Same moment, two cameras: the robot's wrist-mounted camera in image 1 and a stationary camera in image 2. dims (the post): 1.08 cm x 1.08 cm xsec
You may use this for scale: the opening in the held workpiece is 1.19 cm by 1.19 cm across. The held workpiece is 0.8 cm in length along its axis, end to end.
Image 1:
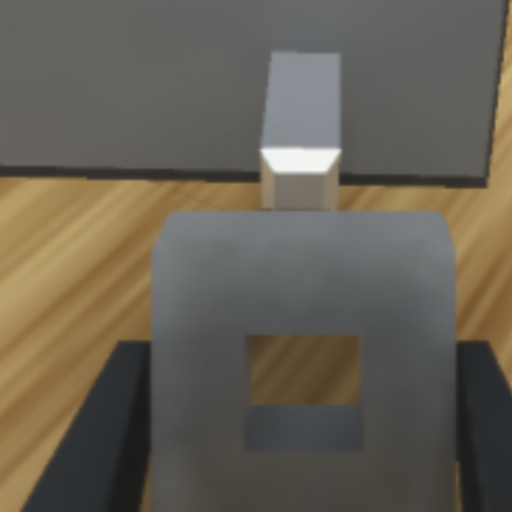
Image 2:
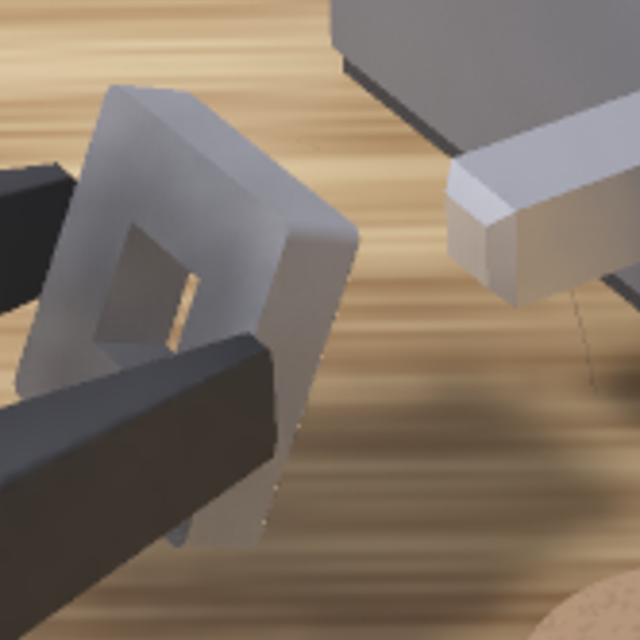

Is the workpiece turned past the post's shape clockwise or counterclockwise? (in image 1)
counterclockwise

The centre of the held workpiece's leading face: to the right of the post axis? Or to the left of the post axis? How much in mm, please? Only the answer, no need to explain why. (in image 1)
1.8 mm right

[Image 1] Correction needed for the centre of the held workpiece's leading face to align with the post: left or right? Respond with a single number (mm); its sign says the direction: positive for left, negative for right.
1.8

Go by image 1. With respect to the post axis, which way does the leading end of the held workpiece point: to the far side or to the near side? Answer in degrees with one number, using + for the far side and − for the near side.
24

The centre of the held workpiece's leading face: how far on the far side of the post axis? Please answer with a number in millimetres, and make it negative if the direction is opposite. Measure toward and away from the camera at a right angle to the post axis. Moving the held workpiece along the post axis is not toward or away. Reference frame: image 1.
-3.3

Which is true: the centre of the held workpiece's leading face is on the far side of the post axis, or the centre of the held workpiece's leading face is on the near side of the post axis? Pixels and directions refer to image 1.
Near side
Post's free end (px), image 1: (299, 190)
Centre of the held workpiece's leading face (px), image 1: (305, 351)
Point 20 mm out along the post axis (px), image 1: (292, 314)
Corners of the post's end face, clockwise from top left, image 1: (274, 170), (324, 172), (323, 210), (274, 208)
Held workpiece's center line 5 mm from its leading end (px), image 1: (304, 376)
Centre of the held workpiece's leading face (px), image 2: (219, 315)
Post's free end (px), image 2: (466, 240)
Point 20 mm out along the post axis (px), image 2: (281, 309)
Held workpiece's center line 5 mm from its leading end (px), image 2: (173, 312)
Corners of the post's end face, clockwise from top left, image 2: (445, 193), (485, 226), (487, 288), (447, 254)
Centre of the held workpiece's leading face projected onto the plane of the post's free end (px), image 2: (476, 220)
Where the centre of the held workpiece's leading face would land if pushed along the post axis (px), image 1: (313, 172)

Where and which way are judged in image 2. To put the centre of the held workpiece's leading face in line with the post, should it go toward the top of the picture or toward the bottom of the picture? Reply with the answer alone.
Down

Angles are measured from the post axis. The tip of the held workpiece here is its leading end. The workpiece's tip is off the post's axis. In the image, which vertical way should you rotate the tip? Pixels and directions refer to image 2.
Up
